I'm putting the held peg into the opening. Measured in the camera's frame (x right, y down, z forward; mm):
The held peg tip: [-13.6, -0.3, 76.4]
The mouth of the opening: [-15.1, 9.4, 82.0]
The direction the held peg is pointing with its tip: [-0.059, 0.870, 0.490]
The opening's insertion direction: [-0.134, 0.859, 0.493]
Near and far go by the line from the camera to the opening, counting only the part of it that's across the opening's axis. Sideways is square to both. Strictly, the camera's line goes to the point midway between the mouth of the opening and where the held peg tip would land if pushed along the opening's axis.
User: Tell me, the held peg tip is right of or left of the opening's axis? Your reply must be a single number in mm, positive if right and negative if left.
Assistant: 0.0
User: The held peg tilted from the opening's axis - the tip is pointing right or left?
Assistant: right
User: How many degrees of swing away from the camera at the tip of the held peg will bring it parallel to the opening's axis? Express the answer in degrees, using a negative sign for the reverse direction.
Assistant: 1
